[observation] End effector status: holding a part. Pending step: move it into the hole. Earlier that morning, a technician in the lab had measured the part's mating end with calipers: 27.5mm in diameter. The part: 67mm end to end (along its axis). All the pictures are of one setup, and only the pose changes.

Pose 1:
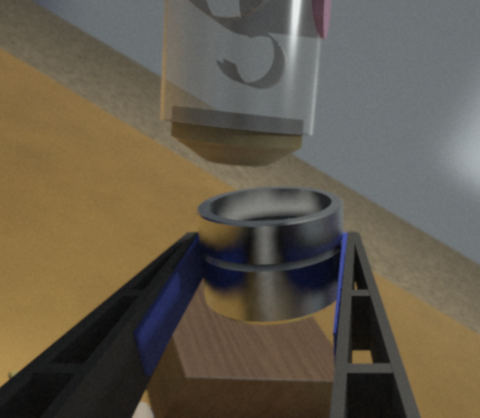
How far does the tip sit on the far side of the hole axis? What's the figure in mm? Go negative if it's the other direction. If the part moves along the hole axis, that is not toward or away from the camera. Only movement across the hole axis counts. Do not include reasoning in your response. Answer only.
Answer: -4.7
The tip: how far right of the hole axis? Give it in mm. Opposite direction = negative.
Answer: -7.0
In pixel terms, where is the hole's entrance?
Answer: [271, 202]

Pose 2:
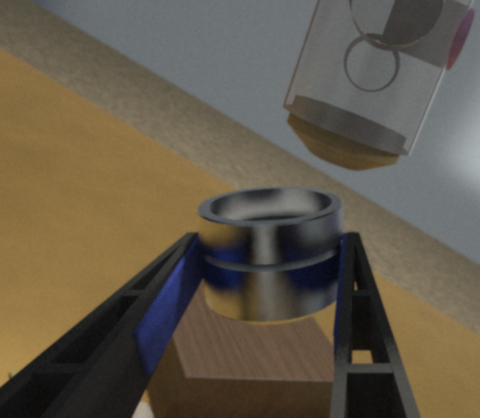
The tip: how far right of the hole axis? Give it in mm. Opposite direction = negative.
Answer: 15.6
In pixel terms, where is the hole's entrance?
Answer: [271, 202]
